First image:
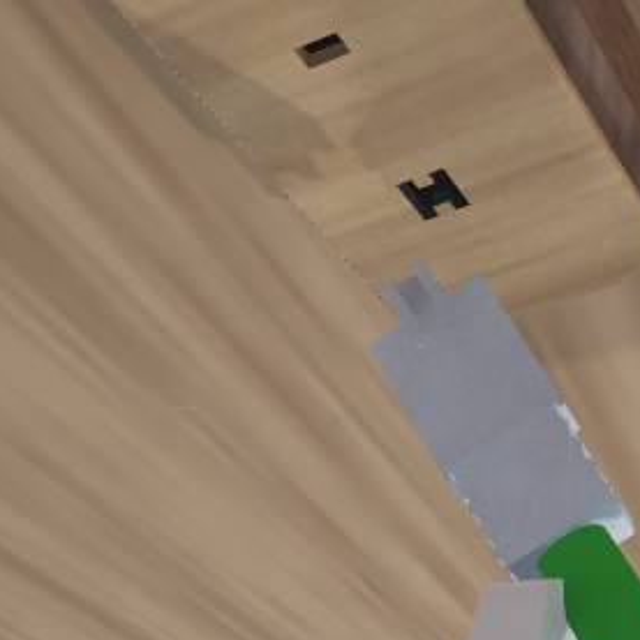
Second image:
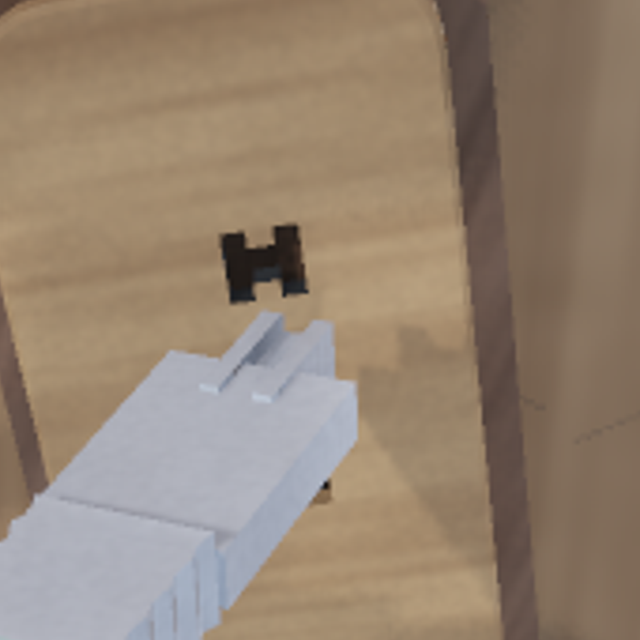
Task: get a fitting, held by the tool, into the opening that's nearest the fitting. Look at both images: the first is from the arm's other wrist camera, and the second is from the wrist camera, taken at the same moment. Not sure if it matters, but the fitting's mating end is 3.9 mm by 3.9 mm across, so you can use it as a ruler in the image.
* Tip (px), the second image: (300, 348)
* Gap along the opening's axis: 9 mm
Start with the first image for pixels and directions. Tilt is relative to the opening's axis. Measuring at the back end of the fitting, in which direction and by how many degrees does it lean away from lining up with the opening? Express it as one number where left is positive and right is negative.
-22°
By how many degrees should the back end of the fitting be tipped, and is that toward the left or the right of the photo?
22°, toward the left.
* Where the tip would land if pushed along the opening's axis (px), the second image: (299, 261)
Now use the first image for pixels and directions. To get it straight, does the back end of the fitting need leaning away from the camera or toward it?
Away from the camera
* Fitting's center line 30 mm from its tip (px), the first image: (574, 553)
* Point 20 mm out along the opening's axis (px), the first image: (432, 393)
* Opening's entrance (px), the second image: (263, 264)
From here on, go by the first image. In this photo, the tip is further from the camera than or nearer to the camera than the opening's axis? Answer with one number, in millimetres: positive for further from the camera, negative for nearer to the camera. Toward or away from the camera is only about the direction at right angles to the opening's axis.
+1
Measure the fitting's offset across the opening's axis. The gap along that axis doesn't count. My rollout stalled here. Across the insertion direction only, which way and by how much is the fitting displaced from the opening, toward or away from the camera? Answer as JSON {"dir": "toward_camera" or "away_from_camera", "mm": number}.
{"dir": "away_from_camera", "mm": 1}
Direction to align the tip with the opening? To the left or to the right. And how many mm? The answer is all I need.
Right, 2 mm
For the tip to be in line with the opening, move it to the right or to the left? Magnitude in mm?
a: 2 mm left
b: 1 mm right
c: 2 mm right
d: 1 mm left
c
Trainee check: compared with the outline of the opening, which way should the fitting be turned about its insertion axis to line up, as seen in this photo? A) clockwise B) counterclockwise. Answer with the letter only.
B
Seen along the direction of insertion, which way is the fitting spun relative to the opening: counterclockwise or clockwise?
It's spun clockwise.
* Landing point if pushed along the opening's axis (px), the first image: (412, 201)
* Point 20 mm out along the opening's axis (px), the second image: (262, 473)
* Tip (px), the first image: (411, 286)
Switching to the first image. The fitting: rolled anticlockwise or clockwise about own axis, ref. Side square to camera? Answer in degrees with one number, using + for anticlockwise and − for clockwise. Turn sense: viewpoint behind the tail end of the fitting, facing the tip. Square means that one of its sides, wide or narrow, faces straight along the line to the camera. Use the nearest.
+3
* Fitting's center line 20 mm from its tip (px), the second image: (124, 563)
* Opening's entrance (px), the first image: (433, 195)
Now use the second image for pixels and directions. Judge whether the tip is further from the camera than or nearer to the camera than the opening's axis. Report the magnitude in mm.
0 mm
